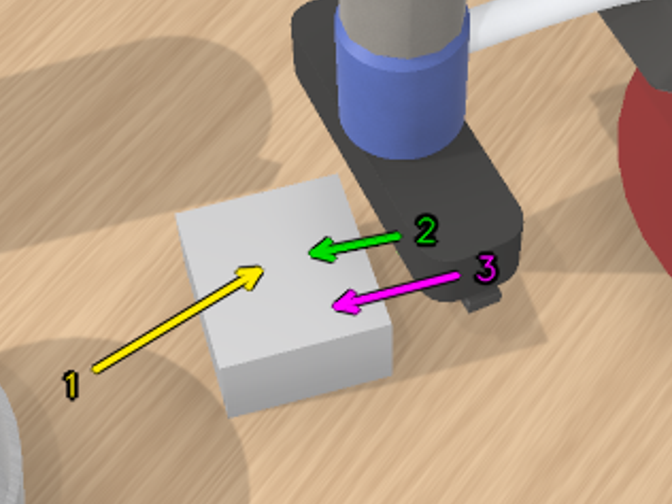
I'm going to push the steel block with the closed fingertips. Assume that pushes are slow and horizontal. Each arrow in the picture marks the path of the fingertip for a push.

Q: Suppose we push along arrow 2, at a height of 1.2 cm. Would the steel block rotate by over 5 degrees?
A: Yes.
